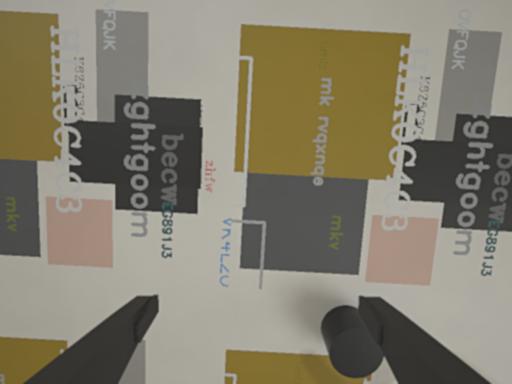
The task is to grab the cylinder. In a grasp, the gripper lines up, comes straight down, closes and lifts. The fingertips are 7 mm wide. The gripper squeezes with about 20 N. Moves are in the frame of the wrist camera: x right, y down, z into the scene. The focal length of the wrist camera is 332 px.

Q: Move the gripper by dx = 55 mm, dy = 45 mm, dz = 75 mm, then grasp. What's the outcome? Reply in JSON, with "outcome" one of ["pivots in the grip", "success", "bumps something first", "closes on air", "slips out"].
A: {"outcome": "success"}

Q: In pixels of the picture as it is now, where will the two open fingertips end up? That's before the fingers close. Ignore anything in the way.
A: [291, 336] and [412, 337]
